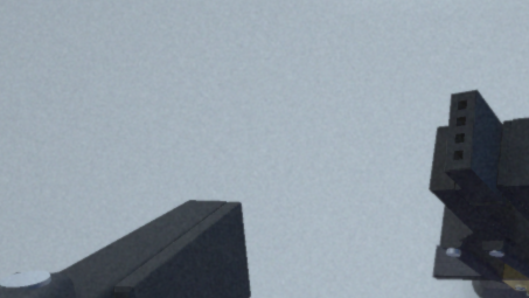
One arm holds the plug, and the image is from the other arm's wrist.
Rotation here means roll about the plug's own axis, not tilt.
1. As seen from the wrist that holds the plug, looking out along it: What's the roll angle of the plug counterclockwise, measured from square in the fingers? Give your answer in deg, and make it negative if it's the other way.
-3
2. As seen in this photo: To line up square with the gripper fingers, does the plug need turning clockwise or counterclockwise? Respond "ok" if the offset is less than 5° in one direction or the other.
ok
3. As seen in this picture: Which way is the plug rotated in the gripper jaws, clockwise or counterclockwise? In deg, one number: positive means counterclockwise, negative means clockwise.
3
